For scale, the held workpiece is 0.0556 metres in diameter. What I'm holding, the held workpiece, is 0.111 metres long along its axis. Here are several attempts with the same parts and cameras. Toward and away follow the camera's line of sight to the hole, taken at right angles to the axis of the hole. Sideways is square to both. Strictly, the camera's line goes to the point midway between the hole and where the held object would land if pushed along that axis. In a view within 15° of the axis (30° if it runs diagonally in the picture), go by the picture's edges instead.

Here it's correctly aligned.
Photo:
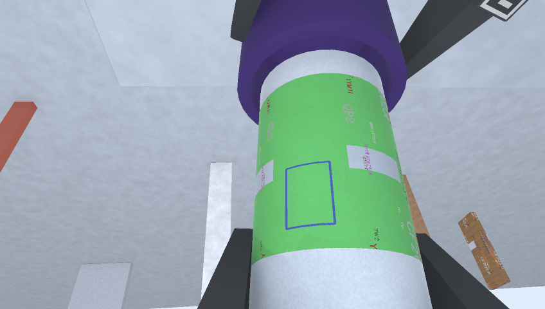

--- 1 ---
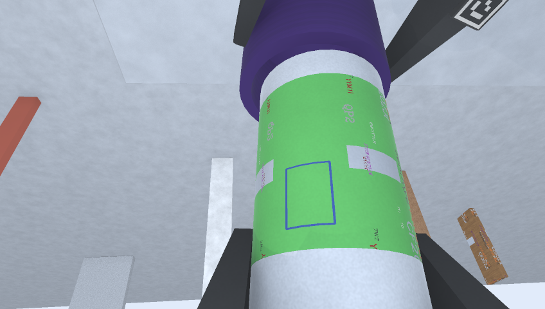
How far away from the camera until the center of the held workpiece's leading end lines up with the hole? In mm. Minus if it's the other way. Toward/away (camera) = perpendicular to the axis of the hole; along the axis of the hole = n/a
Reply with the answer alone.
12.3
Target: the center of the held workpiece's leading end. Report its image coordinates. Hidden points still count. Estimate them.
[319, 94]

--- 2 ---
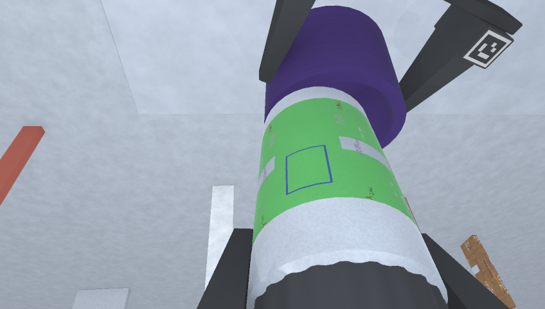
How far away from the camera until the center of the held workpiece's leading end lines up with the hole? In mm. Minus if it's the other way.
5.5
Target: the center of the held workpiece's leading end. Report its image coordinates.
[315, 133]

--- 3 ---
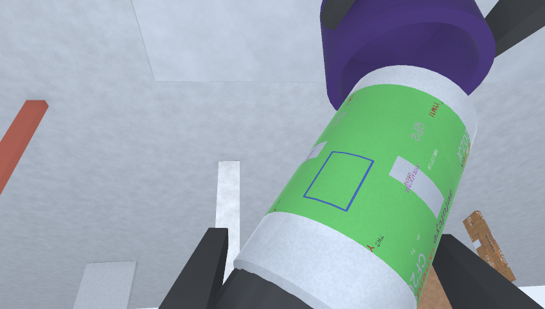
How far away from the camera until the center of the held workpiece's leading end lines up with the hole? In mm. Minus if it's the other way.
1.5
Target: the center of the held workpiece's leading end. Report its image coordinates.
[408, 115]

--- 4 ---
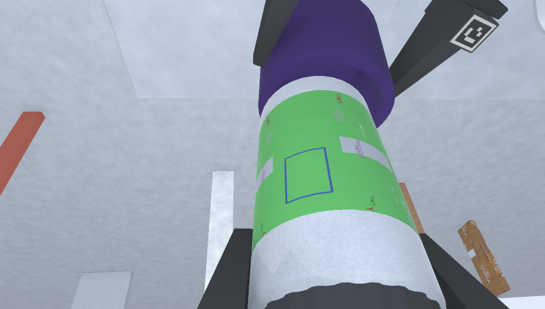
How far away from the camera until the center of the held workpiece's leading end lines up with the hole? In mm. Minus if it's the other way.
11.5
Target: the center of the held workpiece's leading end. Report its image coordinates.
[313, 123]

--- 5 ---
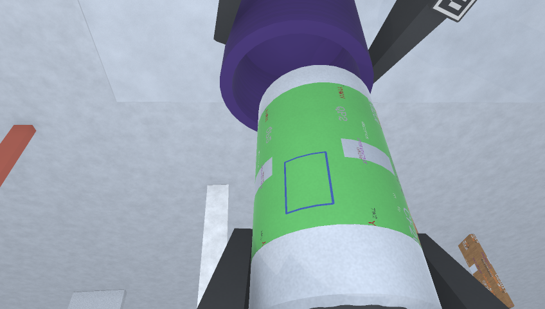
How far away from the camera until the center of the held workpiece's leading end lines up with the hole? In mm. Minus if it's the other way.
-5.1
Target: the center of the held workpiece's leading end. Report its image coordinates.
[314, 111]

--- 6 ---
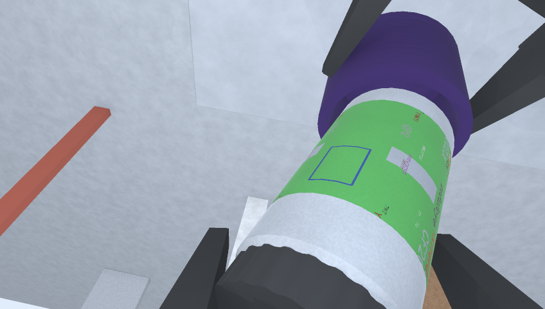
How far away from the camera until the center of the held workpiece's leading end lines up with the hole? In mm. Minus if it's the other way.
5.1
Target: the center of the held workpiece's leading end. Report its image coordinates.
[391, 138]

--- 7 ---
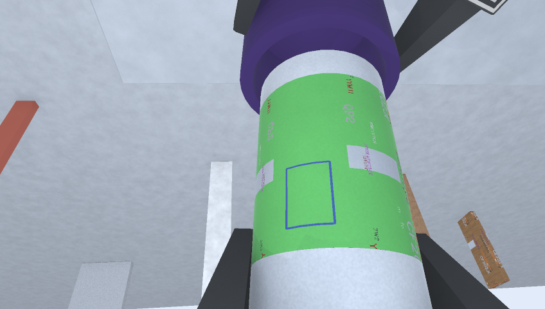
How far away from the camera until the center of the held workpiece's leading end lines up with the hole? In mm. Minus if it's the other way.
3.3
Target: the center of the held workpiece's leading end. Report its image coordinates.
[320, 94]
